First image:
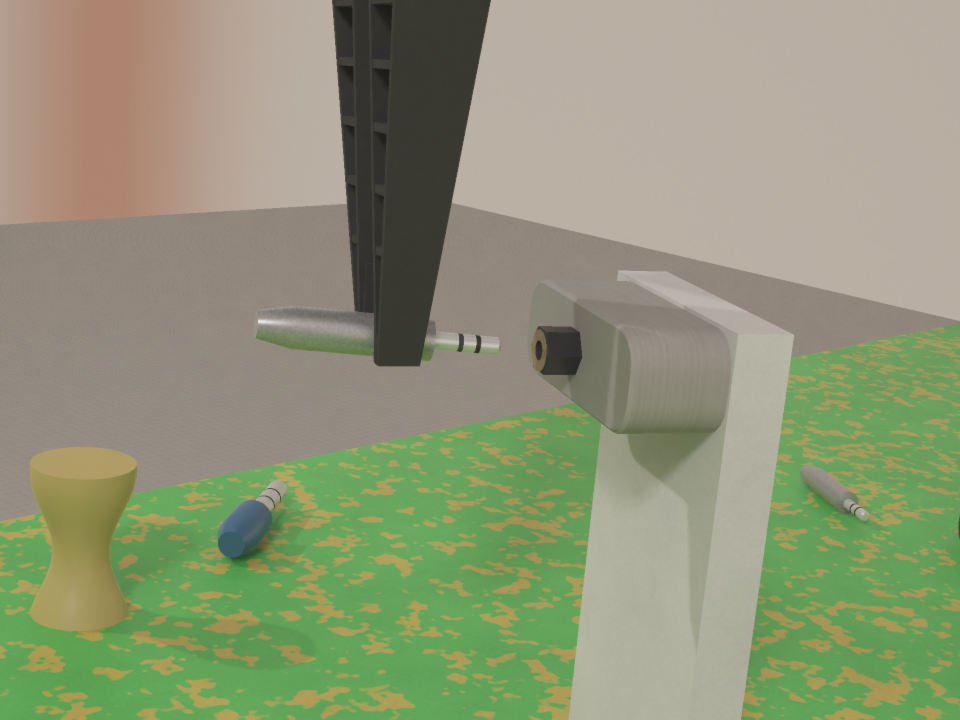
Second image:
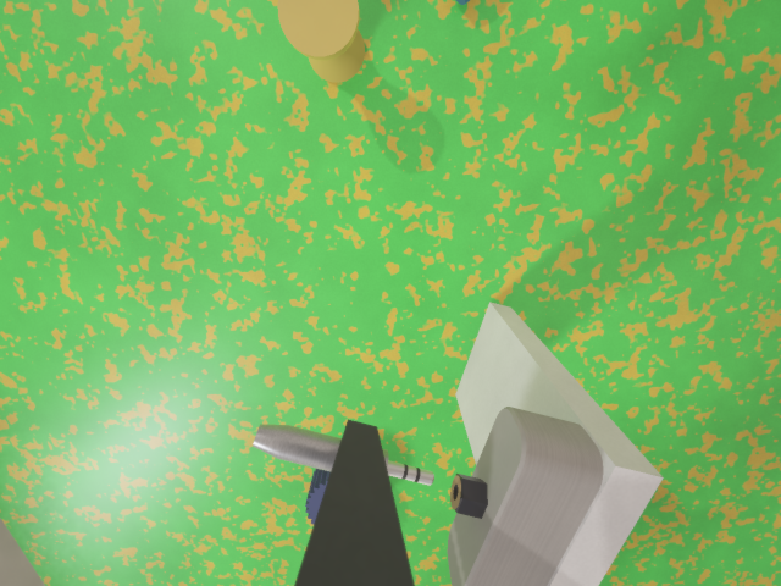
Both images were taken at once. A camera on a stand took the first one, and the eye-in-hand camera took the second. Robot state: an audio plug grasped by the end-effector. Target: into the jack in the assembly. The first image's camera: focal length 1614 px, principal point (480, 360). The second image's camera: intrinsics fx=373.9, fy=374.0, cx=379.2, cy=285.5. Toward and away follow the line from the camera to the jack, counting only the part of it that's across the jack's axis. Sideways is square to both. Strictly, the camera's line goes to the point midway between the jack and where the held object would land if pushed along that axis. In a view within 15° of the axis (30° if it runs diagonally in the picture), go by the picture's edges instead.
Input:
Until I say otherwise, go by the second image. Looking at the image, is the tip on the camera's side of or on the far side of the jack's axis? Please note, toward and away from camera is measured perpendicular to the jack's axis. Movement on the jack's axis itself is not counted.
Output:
Camera's side

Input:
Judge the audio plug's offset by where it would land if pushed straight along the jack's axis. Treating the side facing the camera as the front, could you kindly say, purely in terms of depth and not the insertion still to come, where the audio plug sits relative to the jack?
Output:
In front of it

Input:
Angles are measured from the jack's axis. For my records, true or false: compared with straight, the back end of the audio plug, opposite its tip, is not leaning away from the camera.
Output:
True

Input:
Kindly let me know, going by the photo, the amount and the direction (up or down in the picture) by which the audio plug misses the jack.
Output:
Up, 2 mm

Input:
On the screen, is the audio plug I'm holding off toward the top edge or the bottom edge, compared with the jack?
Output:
top
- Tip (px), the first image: (499, 346)
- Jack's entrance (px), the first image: (538, 350)
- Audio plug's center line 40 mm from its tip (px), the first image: (298, 327)
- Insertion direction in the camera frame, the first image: [0.95, 0.01, 0.32]
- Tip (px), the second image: (432, 478)
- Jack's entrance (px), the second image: (455, 492)
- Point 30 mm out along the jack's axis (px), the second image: (349, 466)
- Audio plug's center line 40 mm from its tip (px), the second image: (287, 442)
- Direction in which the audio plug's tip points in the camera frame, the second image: [0.95, 0.30, 0.12]
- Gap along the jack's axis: 7 mm
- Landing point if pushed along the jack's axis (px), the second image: (458, 485)
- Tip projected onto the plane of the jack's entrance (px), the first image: (534, 346)

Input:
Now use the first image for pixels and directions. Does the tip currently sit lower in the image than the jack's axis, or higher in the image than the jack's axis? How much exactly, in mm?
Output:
Higher, 1 mm
